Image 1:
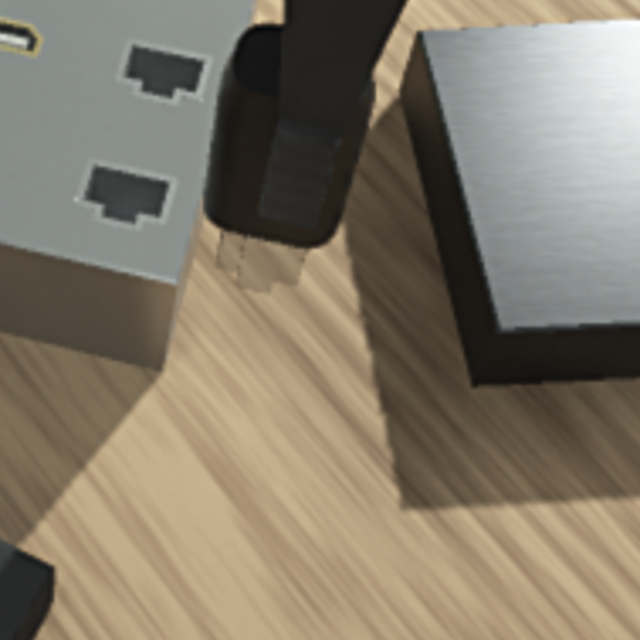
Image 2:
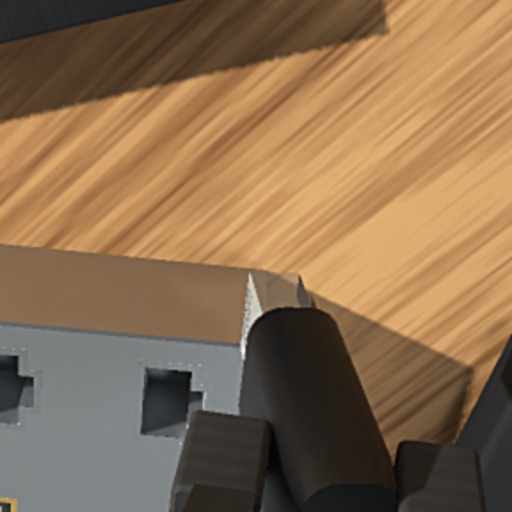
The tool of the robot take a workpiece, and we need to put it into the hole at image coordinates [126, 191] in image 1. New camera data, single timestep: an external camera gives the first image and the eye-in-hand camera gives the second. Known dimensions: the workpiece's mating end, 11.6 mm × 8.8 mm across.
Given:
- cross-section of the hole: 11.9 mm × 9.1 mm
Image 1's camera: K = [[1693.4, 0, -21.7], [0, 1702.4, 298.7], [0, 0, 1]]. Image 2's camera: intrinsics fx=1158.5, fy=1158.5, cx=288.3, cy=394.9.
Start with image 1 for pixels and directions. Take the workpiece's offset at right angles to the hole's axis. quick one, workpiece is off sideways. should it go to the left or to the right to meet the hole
to the left
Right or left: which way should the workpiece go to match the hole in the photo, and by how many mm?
Left, 21 mm
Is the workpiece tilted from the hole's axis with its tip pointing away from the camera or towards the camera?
away
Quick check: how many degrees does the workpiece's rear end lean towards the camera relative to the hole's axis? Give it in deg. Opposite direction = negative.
+8
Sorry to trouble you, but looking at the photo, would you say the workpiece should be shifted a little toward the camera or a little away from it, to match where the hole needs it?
away
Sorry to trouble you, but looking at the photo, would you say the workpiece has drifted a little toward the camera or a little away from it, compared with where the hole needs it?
toward
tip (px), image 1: [260, 257]
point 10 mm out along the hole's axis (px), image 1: [131, 150]
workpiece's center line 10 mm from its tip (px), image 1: [268, 223]
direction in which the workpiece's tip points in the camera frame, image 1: [0.05, 0.44, 0.90]
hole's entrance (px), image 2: [166, 403]
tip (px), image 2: [269, 310]
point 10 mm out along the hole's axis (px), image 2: [162, 441]
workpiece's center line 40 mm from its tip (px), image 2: [327, 496]
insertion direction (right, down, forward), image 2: [-0.03, -0.53, 0.84]
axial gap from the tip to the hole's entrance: 9 mm
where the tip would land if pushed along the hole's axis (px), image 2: [267, 280]
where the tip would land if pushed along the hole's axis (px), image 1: [252, 292]
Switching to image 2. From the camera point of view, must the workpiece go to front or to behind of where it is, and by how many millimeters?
To behind, 21 mm
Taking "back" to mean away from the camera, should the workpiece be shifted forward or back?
back
